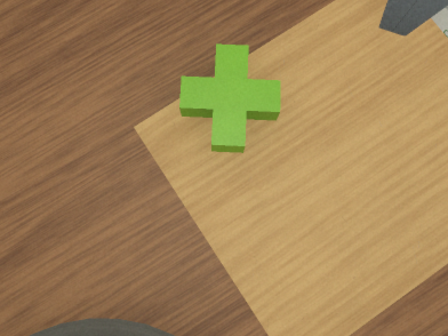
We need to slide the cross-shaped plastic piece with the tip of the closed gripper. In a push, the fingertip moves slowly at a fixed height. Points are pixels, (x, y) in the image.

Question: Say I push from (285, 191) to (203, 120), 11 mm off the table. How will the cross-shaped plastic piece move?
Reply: It slides, and turns clockwise by about 40° (seen from above).
